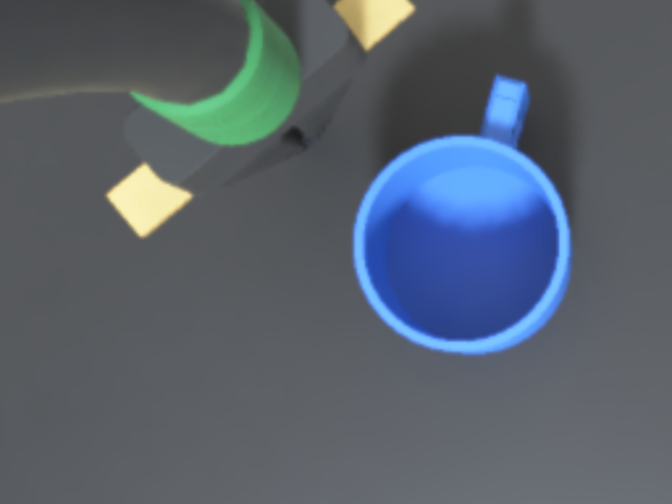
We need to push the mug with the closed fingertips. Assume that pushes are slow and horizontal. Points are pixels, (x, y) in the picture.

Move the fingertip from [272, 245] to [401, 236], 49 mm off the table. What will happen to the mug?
It slides along with almost no turn.
